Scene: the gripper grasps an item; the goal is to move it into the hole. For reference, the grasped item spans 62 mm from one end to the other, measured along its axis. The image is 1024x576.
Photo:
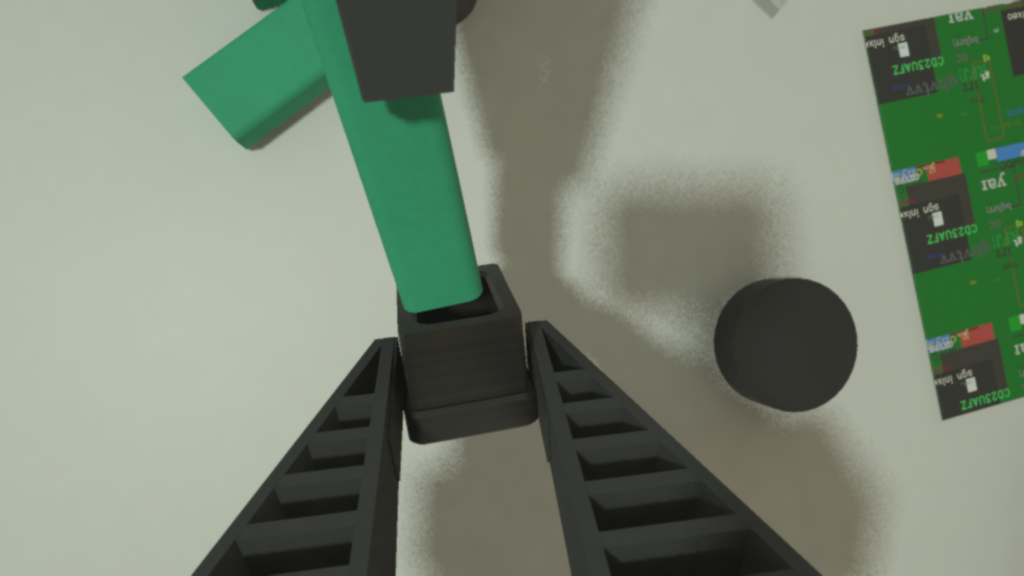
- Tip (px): [438, 267]
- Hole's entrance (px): [453, 294]
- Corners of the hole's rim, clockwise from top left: [412, 280], [483, 270], [500, 311], [417, 324]
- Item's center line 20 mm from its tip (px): [415, 180]
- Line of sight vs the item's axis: 52°
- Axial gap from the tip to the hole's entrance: 0.87 cm
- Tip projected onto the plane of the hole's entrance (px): [444, 307]
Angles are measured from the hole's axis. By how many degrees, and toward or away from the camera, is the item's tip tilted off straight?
19 degrees, away from the camera.
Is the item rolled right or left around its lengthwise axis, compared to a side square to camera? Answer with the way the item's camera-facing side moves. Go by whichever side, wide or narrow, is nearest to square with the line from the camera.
Left
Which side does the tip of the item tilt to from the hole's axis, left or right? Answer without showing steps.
Right
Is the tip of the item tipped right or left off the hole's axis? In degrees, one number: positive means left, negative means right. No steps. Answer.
-5
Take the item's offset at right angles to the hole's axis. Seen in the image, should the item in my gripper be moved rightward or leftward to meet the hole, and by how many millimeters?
Rightward, 2.1 mm
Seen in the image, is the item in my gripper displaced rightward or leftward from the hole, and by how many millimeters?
Leftward, 2.1 mm
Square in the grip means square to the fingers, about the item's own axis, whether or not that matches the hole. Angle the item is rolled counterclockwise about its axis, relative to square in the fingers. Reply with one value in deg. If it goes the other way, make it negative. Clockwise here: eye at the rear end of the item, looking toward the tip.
-10
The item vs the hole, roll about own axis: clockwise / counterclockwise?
Clockwise
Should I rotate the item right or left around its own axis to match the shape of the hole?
Right
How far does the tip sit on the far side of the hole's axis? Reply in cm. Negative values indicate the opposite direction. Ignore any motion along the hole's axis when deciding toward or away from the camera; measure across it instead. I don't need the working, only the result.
-0.61
